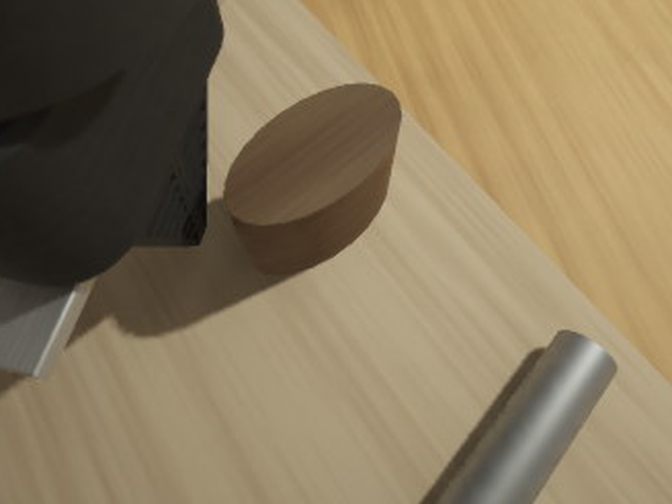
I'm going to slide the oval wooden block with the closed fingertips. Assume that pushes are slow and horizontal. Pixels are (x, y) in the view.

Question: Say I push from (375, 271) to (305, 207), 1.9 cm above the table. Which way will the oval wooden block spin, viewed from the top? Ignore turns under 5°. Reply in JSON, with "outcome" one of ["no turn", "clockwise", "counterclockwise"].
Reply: {"outcome": "clockwise"}
